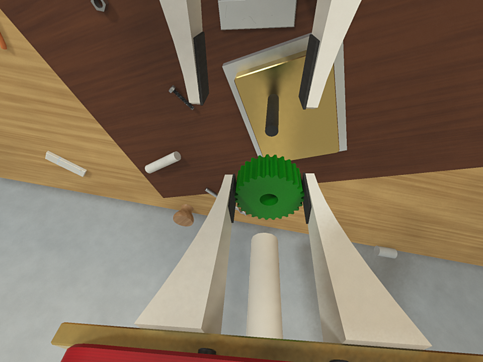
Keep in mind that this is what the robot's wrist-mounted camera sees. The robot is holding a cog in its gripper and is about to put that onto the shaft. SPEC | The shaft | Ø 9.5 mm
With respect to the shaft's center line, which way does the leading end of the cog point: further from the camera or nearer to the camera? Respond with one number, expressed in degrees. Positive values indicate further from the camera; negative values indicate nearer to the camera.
3
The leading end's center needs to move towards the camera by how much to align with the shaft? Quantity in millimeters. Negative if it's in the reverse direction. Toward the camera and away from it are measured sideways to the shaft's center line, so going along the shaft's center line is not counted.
2.9
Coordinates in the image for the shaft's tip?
(271, 131)
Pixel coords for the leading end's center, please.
(268, 179)
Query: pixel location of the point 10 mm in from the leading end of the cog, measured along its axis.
(268, 191)
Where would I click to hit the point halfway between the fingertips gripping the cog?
(268, 181)
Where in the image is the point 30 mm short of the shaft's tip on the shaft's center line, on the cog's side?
(270, 159)
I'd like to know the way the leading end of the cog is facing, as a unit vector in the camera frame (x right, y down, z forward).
[0.08, -0.70, 0.71]
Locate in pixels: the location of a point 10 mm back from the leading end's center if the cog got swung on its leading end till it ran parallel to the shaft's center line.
(267, 192)
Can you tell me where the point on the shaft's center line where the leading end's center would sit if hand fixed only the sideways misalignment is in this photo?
(269, 175)
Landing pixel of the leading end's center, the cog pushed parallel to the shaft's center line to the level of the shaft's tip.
(271, 134)
